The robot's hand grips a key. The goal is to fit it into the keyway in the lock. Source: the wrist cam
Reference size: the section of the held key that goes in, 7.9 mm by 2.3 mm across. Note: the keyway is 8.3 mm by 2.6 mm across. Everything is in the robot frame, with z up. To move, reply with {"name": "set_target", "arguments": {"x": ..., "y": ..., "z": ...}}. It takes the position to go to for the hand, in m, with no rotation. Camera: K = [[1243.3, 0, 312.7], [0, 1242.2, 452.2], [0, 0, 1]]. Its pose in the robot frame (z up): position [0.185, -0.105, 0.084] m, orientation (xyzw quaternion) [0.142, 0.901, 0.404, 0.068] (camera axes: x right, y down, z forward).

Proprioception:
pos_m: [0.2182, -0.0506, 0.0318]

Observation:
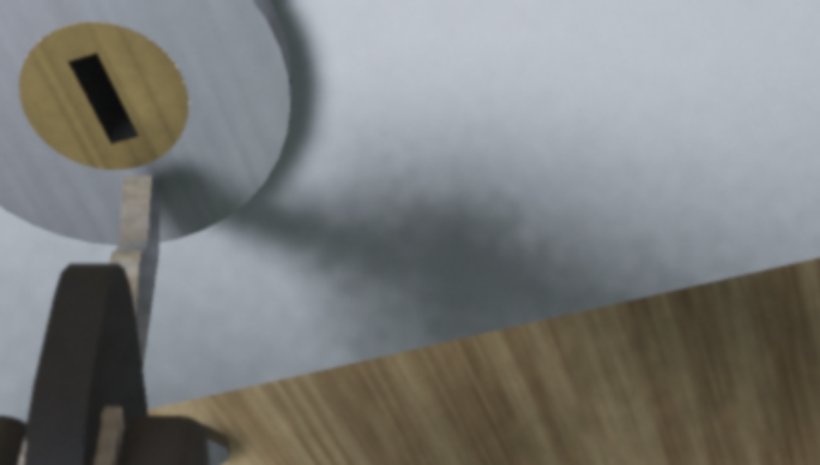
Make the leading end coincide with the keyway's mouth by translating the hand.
{"name": "set_target", "arguments": {"x": 0.2182, "y": -0.0593, "z": 0.0303}}
